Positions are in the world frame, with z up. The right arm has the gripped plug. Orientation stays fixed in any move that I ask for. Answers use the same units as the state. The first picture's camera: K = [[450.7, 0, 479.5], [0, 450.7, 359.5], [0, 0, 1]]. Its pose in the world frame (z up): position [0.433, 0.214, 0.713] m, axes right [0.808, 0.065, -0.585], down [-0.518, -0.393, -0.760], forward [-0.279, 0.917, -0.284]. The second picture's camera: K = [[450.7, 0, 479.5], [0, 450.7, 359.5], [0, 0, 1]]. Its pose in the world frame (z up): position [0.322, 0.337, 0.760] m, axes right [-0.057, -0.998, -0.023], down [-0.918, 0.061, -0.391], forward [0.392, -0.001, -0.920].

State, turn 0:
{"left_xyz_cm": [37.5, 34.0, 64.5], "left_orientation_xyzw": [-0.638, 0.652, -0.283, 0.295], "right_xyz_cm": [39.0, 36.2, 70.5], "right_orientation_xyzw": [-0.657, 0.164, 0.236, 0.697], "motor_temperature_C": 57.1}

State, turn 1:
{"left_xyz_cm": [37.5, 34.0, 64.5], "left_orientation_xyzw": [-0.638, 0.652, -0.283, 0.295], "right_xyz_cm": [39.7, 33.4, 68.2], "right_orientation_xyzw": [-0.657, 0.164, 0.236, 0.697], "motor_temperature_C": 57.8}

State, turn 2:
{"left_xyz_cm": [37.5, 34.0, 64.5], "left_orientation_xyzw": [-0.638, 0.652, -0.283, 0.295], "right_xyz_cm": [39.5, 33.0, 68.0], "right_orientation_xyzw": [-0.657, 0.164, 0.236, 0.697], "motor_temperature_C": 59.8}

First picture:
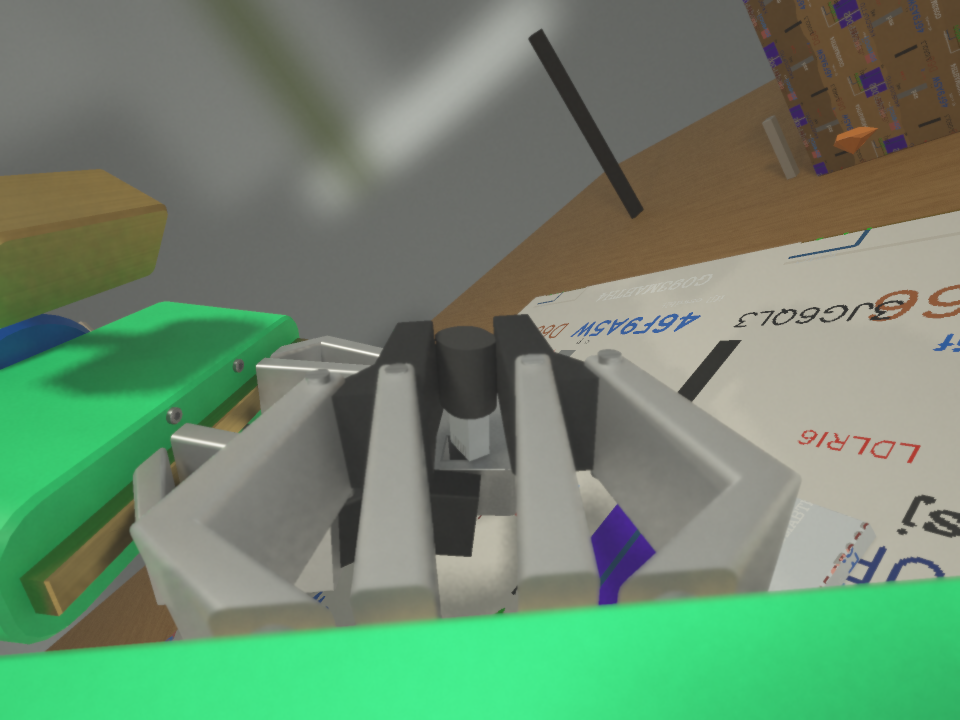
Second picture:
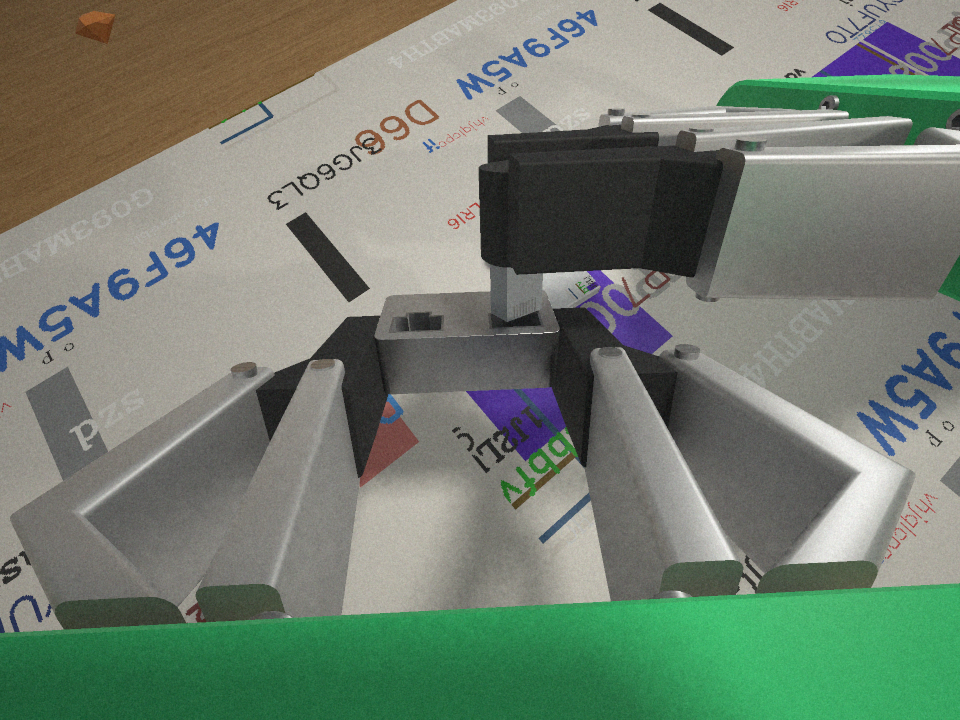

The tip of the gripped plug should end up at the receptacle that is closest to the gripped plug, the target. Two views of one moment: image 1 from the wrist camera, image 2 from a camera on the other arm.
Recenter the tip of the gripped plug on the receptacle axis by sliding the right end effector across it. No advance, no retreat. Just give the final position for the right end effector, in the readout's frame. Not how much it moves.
[39.2, 33.1, 68.2]
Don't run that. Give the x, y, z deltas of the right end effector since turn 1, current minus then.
[-0.2, -0.4, -0.2]
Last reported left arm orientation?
[-0.638, 0.652, -0.283, 0.295]
